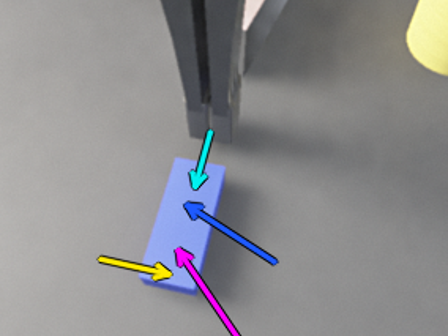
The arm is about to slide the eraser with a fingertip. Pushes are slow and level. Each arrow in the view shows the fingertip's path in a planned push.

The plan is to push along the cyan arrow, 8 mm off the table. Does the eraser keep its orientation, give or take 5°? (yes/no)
yes
